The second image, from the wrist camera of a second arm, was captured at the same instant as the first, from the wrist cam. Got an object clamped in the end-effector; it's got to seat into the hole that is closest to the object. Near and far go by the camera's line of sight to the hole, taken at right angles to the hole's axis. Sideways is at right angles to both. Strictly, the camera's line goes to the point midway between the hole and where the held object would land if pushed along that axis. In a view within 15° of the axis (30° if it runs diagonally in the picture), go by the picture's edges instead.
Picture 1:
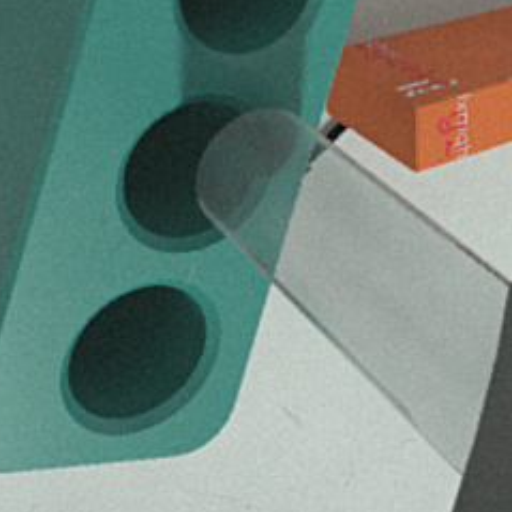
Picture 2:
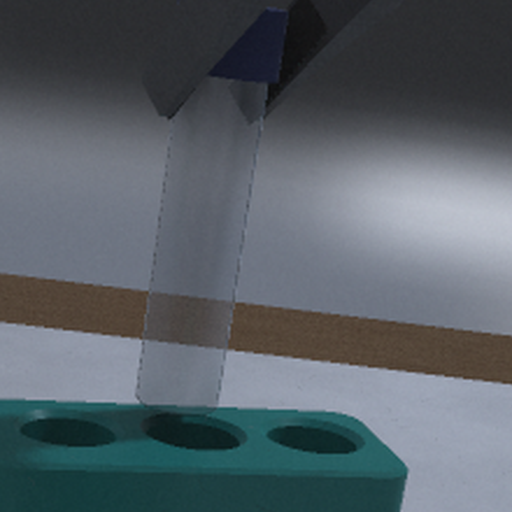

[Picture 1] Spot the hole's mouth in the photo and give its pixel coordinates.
(198,174)
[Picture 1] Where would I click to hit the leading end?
(255,167)
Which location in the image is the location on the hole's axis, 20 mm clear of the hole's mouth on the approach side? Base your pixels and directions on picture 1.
(257,227)
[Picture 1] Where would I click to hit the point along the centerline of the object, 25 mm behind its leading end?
(333,237)
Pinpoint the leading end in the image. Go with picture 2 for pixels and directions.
(176,403)
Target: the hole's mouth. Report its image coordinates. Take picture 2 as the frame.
(193,431)
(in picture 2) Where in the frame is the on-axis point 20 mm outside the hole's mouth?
(204,350)
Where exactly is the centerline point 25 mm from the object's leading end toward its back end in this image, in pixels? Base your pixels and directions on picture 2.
(190,303)
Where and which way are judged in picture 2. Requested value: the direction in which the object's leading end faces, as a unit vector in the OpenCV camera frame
[-0.14, 0.93, 0.35]
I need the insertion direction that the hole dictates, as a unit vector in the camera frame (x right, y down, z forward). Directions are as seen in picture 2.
[-0.12, 0.94, 0.33]
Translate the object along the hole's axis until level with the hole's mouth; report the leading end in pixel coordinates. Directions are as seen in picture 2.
(174,421)
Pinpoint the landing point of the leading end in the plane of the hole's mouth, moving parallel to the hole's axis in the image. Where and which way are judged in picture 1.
(242,156)
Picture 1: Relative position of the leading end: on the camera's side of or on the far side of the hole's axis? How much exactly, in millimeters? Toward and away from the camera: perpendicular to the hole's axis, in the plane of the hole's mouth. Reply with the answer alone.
4 mm to the far side
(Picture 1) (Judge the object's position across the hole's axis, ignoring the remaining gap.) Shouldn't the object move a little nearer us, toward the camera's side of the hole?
Yes
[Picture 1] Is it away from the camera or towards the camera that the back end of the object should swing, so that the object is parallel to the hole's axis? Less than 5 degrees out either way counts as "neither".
neither
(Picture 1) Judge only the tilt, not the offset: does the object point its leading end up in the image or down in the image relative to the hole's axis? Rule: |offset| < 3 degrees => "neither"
neither
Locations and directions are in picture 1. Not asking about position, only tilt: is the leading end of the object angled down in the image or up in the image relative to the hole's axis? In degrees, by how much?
1 degree up
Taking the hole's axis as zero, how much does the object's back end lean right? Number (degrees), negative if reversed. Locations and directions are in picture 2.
+1
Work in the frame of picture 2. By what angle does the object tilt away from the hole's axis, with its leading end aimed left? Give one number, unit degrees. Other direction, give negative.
+1
